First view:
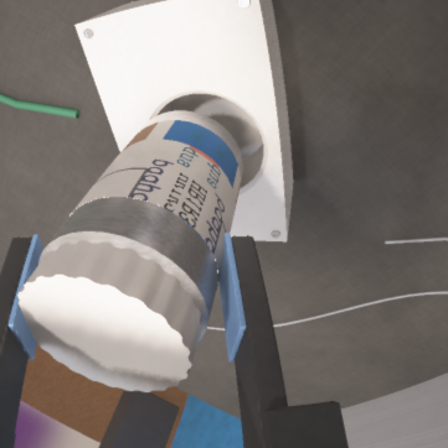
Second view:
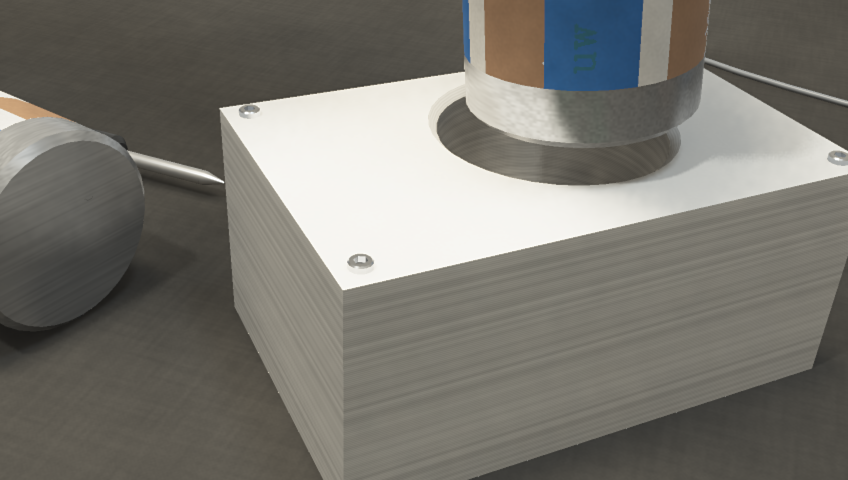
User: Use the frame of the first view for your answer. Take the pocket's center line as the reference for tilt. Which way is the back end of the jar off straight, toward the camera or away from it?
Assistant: Toward the camera, by 5°.
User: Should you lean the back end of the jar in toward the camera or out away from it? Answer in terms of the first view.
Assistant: away
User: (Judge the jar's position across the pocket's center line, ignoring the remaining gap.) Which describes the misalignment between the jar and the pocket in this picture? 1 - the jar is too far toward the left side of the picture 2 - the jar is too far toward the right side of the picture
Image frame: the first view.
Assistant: 1
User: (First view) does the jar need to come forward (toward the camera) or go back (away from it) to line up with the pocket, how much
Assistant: forward, 5.5 mm
